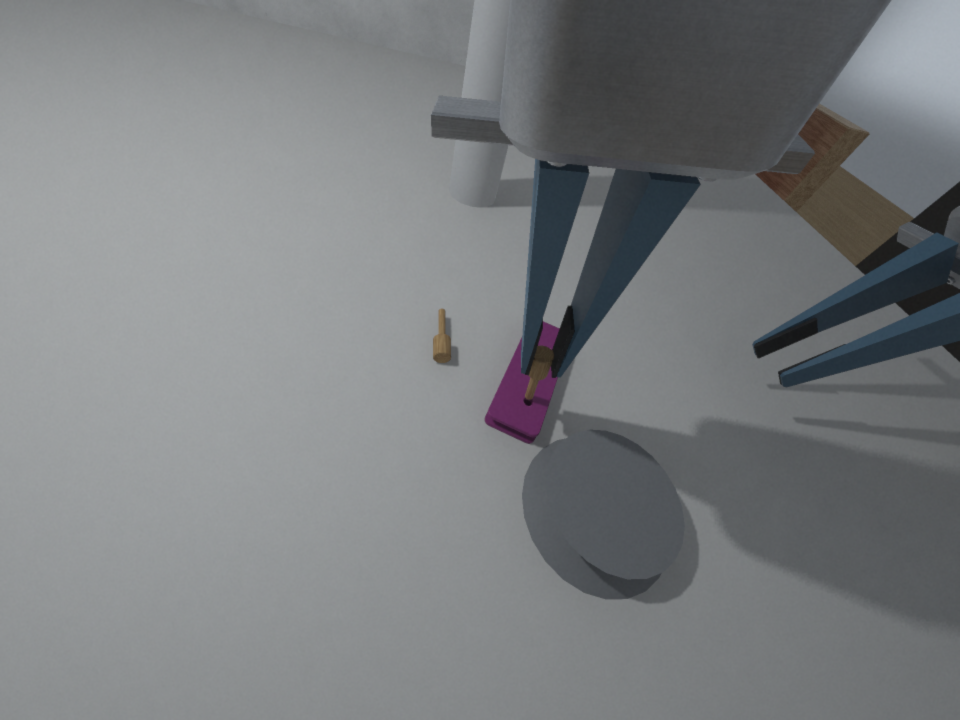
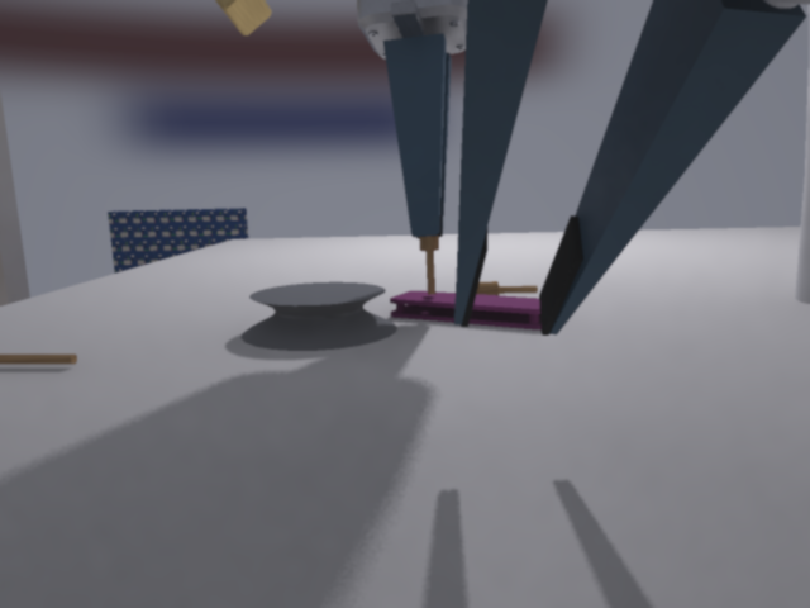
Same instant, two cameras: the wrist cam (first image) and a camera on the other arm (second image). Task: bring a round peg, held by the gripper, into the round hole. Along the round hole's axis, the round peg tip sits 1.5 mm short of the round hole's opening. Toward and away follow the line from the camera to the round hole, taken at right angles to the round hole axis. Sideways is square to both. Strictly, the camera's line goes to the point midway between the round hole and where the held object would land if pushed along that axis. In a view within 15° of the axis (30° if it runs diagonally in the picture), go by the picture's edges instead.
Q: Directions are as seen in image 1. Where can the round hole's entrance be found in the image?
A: (528, 401)

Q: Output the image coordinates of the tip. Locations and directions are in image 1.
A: (529, 396)

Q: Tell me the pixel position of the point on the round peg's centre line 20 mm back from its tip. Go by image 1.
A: (535, 377)

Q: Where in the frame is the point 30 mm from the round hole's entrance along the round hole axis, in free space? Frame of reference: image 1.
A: (546, 370)

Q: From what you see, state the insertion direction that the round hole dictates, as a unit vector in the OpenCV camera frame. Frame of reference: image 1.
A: [-0.20, 0.61, 0.77]

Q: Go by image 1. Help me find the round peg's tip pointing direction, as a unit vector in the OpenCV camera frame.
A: [-0.06, 0.59, 0.81]

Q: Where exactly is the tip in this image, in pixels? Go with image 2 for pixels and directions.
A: (431, 294)

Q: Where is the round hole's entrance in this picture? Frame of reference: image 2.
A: (427, 297)

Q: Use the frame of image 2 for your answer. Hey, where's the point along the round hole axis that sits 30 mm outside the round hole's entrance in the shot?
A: (426, 244)

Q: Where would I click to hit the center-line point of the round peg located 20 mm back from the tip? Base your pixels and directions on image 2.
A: (430, 259)

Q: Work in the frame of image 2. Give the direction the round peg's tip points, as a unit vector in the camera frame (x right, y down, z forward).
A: [0.05, 1.00, 0.04]

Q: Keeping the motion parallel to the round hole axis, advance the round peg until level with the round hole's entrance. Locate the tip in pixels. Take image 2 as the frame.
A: (431, 297)

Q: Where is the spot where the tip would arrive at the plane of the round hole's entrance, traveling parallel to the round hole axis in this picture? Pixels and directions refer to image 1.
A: (528, 397)

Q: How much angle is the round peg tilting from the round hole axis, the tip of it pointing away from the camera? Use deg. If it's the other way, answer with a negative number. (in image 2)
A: -8

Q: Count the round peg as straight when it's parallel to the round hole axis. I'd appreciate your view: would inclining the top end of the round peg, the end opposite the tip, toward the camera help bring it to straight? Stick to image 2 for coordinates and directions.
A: Yes
